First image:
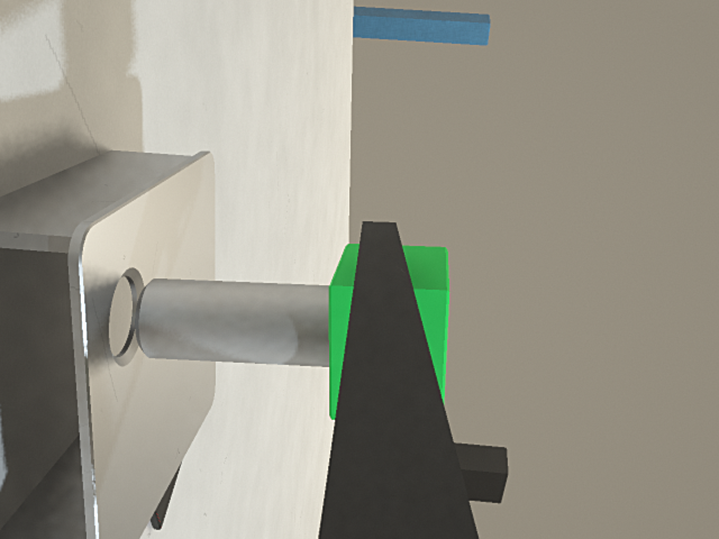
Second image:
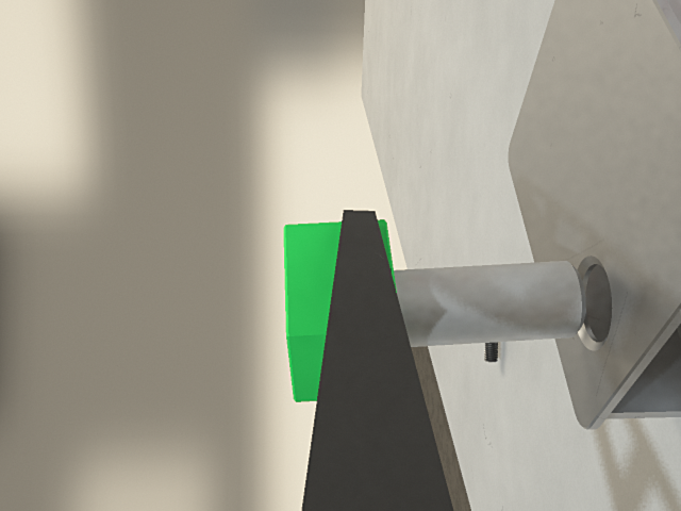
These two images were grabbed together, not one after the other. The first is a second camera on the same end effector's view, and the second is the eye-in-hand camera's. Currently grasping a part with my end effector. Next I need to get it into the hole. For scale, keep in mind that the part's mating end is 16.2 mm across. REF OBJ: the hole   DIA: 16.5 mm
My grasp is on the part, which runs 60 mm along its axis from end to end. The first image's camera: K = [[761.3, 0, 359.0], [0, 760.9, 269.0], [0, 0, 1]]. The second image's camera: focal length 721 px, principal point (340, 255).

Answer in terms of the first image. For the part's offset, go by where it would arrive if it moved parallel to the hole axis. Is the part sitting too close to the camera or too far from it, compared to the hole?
Too far
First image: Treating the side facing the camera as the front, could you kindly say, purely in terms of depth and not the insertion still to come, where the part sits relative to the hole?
Behind it
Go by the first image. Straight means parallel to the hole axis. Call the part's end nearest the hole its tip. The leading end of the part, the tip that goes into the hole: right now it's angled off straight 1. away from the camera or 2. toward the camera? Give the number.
1
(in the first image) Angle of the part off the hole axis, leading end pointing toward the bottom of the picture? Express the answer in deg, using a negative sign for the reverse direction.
+2
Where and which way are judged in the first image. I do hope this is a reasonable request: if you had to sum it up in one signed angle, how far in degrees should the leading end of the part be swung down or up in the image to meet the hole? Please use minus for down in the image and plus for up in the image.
+2°
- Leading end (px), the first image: (147, 317)
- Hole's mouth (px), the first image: (128, 316)
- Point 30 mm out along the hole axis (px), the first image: (275, 329)
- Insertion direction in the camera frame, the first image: [-1.00, -0.08, 0.06]
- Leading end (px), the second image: (573, 298)
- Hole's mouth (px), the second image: (591, 303)
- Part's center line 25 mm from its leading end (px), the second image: (455, 305)
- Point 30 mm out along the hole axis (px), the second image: (450, 305)
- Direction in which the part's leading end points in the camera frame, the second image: [1.00, -0.05, 0.04]
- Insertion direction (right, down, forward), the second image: [1.00, -0.01, 0.07]
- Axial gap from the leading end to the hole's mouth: 0.0036 m
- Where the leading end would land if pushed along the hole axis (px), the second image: (590, 298)
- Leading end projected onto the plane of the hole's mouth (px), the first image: (130, 316)
